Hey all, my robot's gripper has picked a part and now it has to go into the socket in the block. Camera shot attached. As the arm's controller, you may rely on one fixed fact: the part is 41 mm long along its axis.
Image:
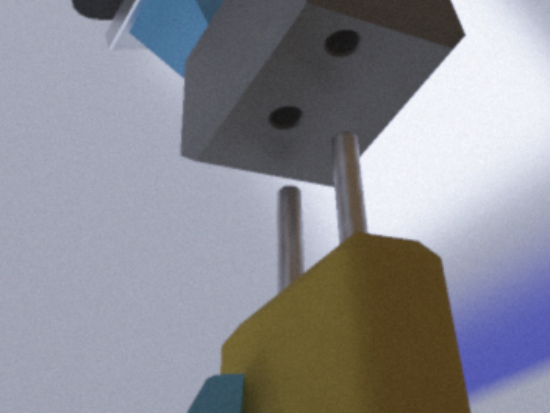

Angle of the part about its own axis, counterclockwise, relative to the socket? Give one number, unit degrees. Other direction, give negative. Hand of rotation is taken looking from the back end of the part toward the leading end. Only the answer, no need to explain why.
+1
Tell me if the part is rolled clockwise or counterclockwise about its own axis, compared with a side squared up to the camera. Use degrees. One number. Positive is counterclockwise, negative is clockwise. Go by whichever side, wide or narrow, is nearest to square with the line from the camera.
-31
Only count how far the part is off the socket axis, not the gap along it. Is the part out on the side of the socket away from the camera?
Yes
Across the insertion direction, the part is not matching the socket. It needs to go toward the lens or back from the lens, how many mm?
Toward the lens, 14.5 mm.
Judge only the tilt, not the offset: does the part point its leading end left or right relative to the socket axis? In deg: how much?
right, 4°
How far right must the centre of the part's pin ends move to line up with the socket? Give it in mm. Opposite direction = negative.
+1.7
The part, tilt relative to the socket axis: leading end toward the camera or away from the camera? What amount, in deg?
toward, 6°
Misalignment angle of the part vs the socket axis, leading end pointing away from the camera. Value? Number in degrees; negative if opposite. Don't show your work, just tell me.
-6
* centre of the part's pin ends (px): (315, 164)
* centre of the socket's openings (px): (313, 82)
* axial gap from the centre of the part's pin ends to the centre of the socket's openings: 5.0 mm
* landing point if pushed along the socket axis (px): (311, 137)
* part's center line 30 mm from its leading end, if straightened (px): (344, 379)
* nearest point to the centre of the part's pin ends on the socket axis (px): (317, 108)
